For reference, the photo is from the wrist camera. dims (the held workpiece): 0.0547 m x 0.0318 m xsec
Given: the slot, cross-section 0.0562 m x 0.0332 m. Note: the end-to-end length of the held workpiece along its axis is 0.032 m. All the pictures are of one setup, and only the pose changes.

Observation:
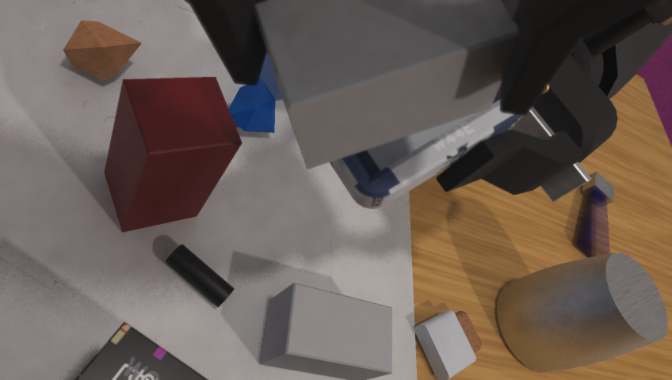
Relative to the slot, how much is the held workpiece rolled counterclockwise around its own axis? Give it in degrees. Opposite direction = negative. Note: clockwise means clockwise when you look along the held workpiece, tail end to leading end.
-13
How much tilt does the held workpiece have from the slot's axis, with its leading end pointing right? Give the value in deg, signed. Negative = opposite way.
7
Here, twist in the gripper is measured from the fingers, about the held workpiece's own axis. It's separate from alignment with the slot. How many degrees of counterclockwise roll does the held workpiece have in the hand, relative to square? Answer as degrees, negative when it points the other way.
29
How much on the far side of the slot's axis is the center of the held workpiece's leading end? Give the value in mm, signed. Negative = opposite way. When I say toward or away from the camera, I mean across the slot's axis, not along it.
-12
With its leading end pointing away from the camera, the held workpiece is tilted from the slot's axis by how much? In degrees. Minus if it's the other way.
-5
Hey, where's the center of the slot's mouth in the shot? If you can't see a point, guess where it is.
(414, 91)
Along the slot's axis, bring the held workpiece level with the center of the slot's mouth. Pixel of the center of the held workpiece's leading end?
(375, 116)

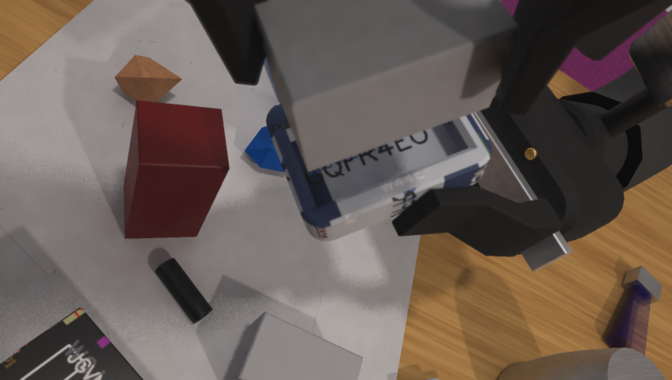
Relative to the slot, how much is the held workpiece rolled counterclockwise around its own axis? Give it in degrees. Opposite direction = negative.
-1
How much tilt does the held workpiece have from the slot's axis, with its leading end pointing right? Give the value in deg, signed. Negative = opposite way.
-2
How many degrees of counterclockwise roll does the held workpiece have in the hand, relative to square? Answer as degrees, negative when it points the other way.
31
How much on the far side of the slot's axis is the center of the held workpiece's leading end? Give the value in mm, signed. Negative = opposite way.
-3
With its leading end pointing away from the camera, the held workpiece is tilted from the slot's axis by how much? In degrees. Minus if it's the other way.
0
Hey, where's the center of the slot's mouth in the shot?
(374, 135)
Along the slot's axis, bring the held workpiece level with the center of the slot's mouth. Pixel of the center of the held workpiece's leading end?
(378, 143)

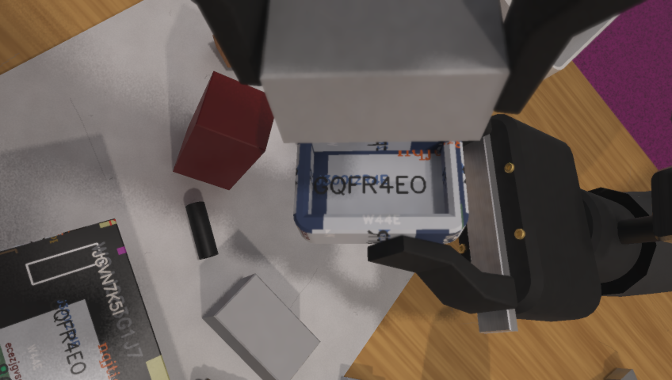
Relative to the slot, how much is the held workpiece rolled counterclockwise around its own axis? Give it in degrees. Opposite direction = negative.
0
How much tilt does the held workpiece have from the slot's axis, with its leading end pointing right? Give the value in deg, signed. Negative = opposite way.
0
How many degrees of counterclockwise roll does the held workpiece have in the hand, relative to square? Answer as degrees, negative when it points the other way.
9
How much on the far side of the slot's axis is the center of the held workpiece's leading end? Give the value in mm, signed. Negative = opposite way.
0
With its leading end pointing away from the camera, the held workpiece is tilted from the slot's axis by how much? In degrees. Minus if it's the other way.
0
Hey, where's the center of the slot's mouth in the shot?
(377, 174)
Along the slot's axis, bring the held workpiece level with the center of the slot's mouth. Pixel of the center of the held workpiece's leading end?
(377, 175)

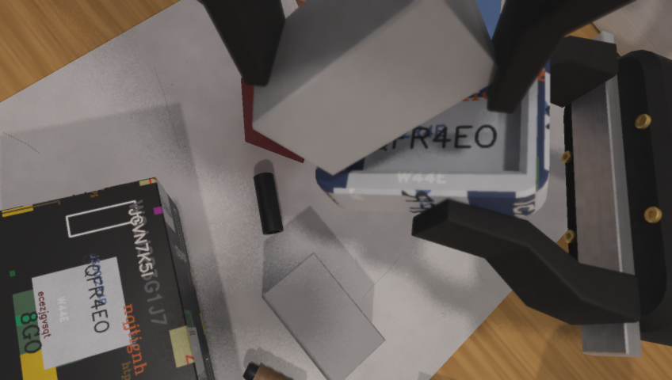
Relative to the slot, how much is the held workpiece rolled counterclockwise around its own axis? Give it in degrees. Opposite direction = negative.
18
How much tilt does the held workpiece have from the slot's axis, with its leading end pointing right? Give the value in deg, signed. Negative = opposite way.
20
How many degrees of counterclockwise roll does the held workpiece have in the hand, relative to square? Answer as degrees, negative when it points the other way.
19
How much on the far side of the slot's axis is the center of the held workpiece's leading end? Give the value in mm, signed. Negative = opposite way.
2
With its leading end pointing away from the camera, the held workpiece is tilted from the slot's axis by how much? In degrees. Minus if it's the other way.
-9
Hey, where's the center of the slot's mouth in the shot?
(423, 119)
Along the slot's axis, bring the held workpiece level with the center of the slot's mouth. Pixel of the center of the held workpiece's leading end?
(412, 117)

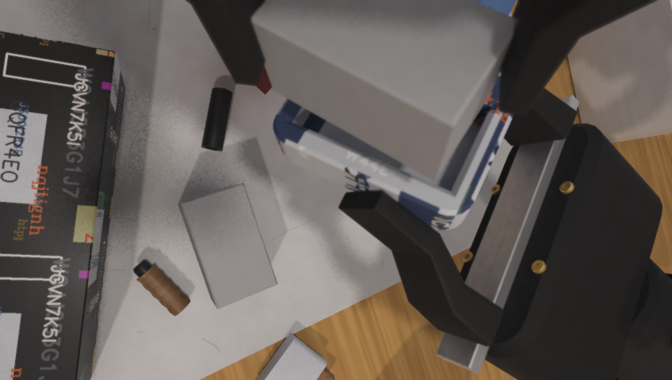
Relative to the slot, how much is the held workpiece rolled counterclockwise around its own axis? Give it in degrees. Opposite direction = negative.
-6
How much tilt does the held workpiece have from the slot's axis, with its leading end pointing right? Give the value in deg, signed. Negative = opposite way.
-1
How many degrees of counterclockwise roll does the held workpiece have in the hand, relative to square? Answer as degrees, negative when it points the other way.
-24
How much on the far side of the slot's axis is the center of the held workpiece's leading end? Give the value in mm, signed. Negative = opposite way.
-3
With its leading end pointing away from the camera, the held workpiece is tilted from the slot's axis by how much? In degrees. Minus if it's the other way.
1
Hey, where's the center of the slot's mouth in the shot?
(390, 111)
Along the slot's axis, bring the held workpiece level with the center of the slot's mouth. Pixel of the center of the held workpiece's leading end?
(379, 118)

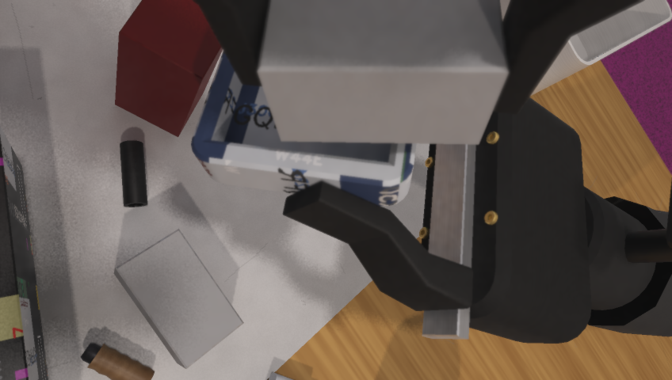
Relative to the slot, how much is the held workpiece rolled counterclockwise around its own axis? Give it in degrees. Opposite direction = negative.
7
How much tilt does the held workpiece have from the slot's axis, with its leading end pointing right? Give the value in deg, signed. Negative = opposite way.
0
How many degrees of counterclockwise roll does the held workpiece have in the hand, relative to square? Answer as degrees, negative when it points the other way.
7
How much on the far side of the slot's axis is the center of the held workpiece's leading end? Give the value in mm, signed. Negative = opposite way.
-7
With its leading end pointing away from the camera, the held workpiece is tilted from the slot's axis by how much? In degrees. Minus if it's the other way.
0
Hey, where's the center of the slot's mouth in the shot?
(307, 103)
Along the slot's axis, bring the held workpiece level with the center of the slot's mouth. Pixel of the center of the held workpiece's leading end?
(378, 114)

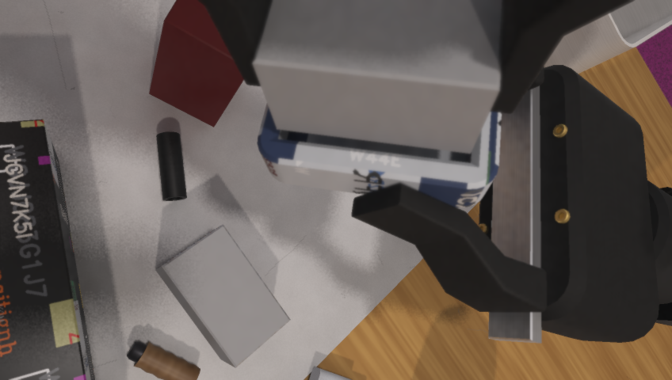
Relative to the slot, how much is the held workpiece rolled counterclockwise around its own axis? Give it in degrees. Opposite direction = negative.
0
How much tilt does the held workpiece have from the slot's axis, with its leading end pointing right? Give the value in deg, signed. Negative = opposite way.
0
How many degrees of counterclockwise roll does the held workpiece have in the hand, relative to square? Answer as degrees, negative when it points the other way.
0
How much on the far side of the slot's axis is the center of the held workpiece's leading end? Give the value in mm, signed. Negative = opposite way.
0
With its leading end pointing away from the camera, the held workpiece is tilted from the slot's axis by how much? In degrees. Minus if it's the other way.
0
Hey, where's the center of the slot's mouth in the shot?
(379, 98)
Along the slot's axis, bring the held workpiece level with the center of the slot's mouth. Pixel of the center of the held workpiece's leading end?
(379, 98)
